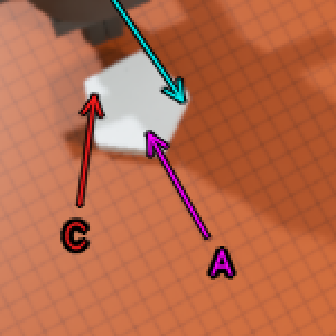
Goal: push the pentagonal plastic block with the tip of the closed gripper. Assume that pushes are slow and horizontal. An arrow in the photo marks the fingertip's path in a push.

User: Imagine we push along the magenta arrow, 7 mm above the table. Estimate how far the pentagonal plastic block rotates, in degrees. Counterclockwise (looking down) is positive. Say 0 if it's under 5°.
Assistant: 0
